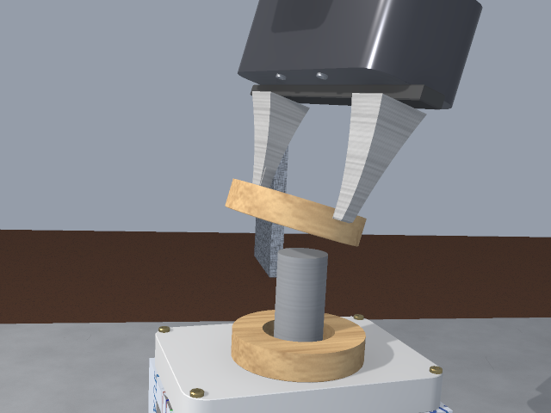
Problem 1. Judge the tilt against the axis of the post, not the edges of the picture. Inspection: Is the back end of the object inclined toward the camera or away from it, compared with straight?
The back end is inclined 8° away from the camera.
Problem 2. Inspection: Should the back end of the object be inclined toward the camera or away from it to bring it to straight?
The back end should be inclined 8° toward the camera.
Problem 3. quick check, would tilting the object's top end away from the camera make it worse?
yes
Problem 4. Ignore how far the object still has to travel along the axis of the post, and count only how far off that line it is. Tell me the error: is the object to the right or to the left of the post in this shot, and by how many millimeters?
To the left, 6.3 millimeters
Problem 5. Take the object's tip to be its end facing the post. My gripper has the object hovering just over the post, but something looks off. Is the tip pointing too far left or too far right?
Too far left.
